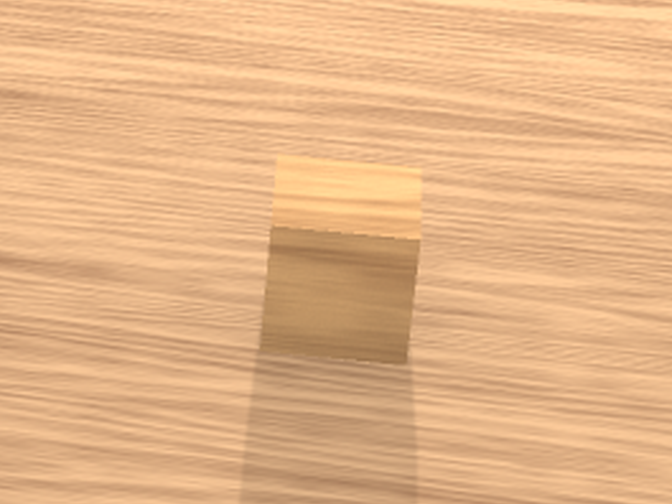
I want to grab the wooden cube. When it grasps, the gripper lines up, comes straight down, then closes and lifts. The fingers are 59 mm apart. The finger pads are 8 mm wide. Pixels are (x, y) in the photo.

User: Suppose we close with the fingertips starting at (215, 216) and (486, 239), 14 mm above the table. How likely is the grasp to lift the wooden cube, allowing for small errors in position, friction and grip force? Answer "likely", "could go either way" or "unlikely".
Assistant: could go either way
